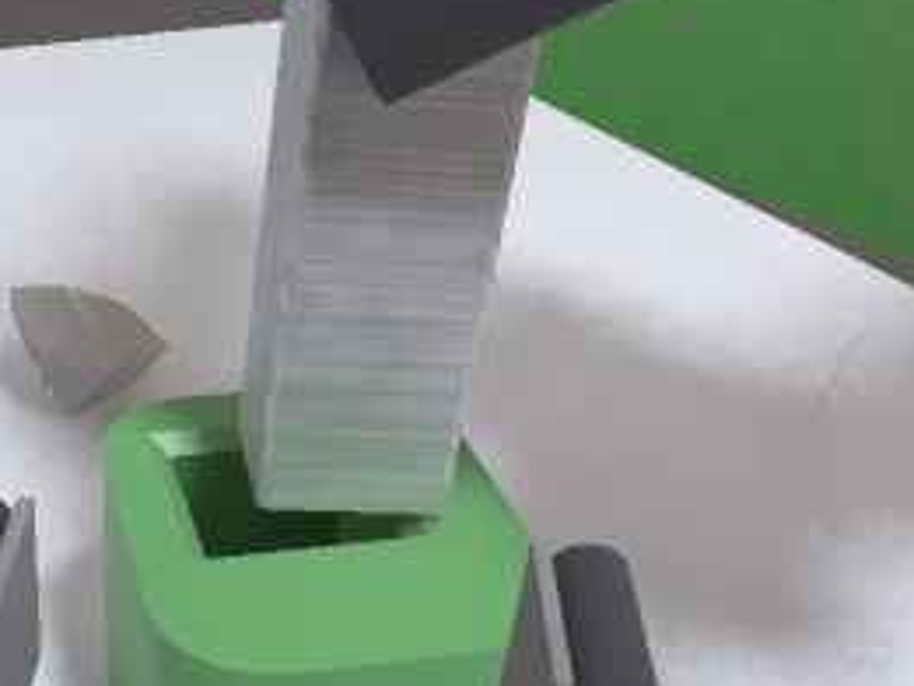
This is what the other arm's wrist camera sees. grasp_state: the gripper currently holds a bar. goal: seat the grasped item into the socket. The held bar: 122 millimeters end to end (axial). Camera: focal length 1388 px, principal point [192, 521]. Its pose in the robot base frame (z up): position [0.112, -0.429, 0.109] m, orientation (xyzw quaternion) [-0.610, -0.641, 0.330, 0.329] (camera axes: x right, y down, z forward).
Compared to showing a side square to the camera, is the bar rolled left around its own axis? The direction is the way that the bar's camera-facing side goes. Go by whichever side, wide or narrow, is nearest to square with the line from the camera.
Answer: No

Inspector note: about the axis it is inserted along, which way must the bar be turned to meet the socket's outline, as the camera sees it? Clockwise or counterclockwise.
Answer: counterclockwise

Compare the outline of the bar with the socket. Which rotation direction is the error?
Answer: Clockwise

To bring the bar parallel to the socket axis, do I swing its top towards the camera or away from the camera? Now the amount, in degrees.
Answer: Towards, 4°

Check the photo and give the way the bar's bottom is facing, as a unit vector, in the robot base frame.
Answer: [0.07, -0.06, -1.00]

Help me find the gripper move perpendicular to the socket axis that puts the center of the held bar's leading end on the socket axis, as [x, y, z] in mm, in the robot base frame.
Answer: [1.7, -5.9, 0.0]

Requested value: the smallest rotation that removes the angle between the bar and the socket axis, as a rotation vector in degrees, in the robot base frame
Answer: [3, 4, 0]

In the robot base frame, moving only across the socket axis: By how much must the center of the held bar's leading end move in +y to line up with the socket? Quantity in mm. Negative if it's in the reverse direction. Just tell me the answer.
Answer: -5.9

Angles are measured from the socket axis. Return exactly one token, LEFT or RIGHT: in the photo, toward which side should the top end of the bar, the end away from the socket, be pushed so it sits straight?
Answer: LEFT

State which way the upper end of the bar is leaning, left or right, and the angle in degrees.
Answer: Right, 3 degrees

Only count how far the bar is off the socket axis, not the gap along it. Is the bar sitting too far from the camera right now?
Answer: Yes

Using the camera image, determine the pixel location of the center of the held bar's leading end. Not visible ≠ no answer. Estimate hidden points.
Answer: [337, 464]

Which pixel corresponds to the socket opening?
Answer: [282, 482]

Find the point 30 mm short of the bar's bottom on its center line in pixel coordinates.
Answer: [379, 193]

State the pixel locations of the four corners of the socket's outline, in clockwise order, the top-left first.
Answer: [169, 441], [347, 425], [405, 526], [208, 547]

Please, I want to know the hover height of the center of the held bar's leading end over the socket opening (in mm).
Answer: 1.4 mm

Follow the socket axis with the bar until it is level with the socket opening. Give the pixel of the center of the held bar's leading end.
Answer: [336, 475]

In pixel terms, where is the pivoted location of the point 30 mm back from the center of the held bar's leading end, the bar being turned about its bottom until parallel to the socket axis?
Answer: [361, 200]
